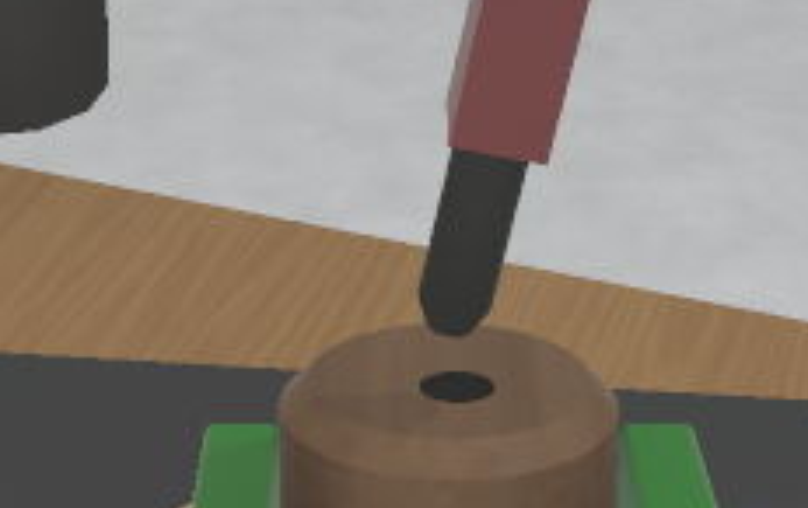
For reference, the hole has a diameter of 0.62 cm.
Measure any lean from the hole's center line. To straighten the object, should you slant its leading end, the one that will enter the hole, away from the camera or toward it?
toward

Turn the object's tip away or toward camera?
toward

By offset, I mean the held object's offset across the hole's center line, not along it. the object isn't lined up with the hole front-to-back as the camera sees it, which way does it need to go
back, away from the camera

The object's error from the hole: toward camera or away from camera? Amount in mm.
Toward camera, 3.2 mm.

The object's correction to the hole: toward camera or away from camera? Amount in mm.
Away from camera, 3.2 mm.

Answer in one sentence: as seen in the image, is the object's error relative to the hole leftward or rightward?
Its error is leftward.

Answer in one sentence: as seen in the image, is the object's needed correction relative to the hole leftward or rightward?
Its needed correction is rightward.

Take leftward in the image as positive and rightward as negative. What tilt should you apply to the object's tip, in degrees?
-12°
